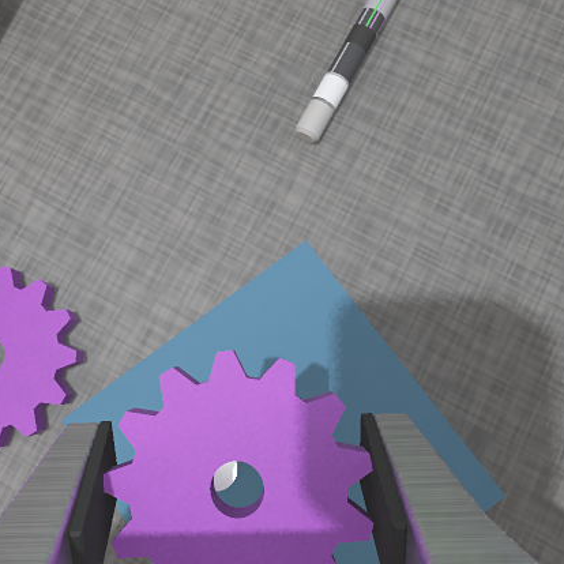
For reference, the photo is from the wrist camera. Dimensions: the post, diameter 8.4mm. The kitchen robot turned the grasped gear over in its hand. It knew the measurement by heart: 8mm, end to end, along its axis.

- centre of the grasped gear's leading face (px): x=238, y=480
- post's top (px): x=215, y=468
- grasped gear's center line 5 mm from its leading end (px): x=237, y=486
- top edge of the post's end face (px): x=215, y=445
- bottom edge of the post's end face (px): x=215, y=491
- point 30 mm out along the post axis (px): x=204, y=495
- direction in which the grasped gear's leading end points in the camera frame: [0.08, 0.18, 0.98]
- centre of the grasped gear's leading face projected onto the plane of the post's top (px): x=240, y=472
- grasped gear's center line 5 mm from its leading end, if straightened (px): x=238, y=485
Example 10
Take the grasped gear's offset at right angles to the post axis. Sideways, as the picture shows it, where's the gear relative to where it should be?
Too far right
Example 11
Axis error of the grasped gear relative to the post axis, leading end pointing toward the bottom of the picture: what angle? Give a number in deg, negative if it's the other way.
-2.4
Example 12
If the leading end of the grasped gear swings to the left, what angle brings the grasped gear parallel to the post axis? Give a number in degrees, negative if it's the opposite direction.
1.1
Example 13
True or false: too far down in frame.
True
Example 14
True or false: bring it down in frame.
False
